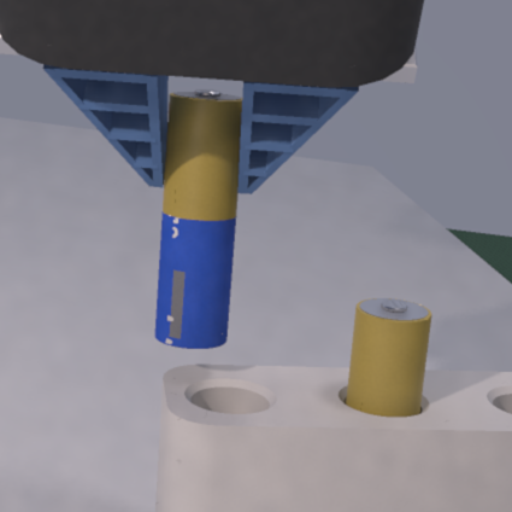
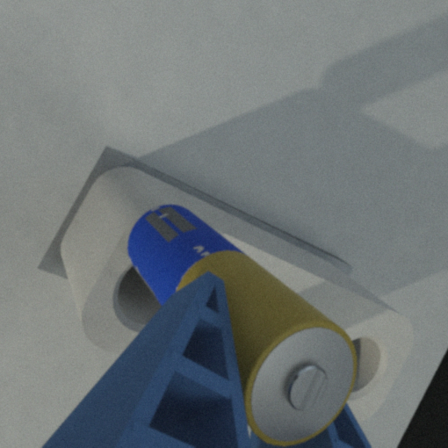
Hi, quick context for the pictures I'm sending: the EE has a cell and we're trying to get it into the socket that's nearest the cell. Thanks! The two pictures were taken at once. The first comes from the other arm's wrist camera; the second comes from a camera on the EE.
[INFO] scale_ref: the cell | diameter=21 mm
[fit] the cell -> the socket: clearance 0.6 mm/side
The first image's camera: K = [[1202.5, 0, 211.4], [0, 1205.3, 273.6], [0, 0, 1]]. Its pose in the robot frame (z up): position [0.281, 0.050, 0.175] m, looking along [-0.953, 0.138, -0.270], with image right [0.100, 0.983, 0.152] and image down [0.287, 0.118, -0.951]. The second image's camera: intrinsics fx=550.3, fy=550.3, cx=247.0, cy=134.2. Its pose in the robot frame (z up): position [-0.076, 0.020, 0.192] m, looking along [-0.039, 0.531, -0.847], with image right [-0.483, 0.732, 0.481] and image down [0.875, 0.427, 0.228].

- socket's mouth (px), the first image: (230, 395)
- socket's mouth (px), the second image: (156, 292)
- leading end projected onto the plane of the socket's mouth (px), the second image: (155, 228)
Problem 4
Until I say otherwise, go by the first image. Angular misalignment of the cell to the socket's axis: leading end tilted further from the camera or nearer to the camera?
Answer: nearer
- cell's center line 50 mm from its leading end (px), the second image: (248, 326)
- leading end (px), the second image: (165, 241)
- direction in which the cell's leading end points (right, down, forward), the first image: [-0.07, 0.97, 0.23]
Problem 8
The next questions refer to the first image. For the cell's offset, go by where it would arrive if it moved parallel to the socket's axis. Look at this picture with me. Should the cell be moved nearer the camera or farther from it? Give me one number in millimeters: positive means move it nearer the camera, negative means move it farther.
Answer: +16 mm
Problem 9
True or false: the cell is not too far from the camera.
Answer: False
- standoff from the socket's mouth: 10 mm
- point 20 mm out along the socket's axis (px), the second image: (177, 326)
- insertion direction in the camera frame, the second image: [-0.41, -0.19, 0.89]
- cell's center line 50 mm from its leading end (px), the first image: (202, 167)
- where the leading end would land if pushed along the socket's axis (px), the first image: (188, 372)
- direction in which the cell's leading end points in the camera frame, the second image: [-0.44, -0.15, 0.88]
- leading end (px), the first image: (190, 339)
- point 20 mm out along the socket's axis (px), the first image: (235, 327)
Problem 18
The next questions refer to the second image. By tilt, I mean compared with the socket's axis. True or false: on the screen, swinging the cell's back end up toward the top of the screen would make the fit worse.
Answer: True
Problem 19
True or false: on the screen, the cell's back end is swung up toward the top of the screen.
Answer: True
